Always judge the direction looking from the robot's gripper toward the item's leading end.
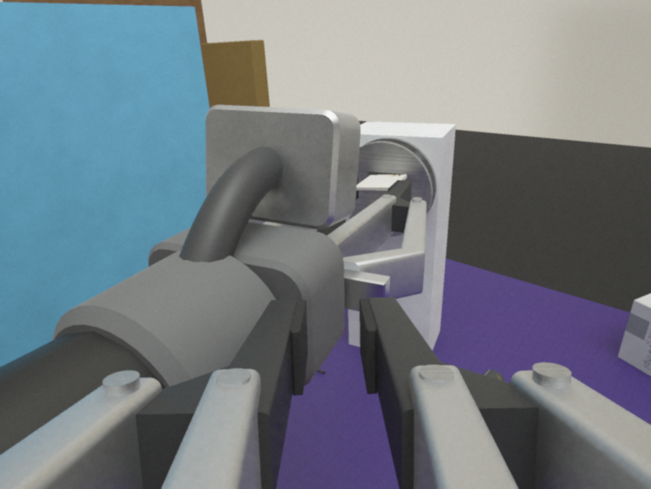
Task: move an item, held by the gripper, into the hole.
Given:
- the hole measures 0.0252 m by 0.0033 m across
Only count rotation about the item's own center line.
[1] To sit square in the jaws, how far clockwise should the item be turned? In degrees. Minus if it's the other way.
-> 5
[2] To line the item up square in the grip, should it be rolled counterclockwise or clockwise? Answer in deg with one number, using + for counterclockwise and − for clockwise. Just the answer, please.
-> -5
